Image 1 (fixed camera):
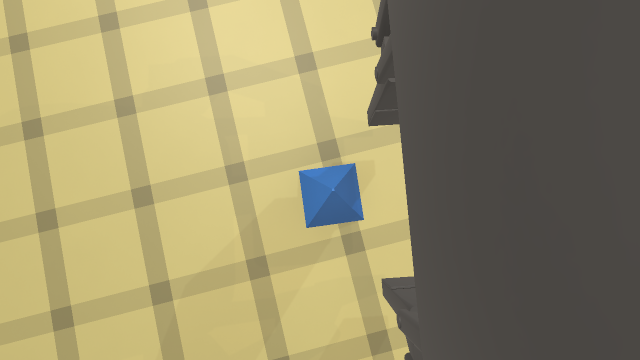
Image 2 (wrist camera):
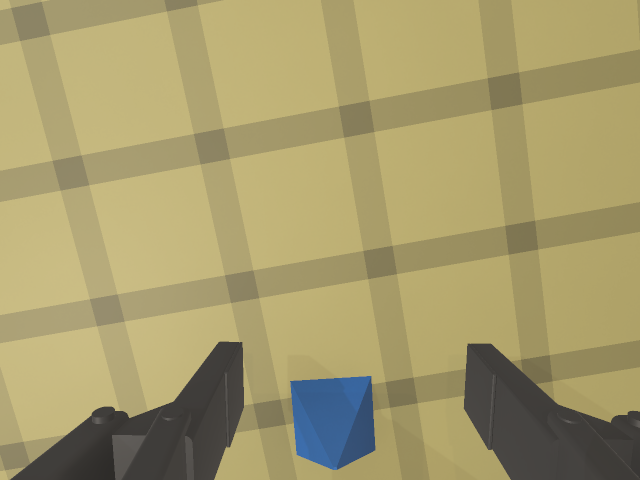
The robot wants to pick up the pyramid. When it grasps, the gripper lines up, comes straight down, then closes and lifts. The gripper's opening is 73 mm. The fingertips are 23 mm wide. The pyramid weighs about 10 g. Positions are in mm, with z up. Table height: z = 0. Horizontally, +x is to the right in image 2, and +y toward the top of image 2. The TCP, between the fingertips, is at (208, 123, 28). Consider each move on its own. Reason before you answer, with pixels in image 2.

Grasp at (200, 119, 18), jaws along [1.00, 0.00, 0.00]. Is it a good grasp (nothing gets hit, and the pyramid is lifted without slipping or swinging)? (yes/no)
Open fingertips: (227, 372) and (434, 373)
Their height above the table: 18 mm
Way in: clear.
Between the pads: nothing. They close 8 mm to the side of it.
Answer: no

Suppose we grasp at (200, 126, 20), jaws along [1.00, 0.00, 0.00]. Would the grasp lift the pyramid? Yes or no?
Open fingertips: (225, 357) and (436, 358)
Their height above the table: 20 mm
Way in: clear.
Between the pads: nothing. They close 15 mm to the side of it.
Answer: No
